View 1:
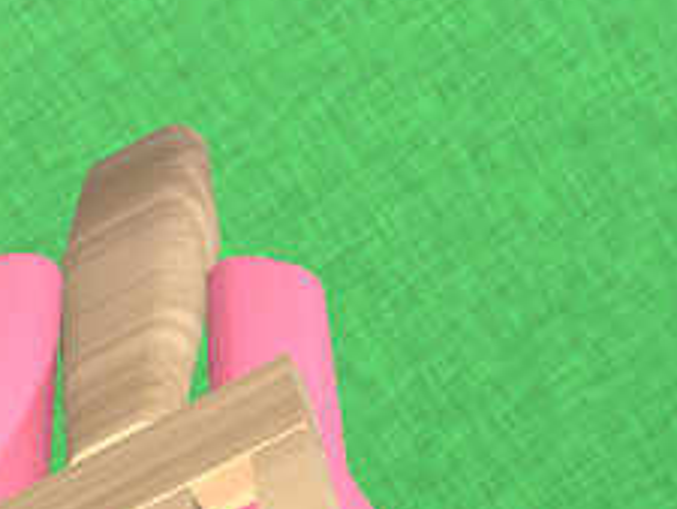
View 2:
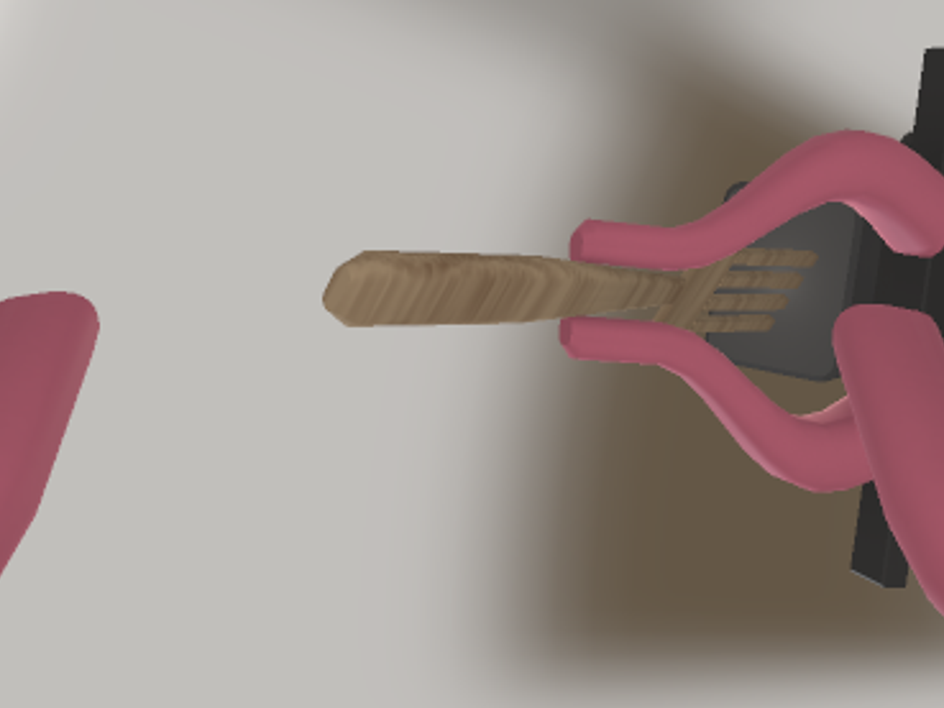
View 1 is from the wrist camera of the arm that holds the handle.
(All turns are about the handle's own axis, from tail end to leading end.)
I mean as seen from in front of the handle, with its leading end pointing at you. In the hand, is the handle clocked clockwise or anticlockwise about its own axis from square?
clockwise
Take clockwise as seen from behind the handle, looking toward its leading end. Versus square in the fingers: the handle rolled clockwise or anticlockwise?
anticlockwise
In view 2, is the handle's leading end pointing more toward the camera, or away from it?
toward
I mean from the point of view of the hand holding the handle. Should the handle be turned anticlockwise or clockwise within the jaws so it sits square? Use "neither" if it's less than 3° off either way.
clockwise
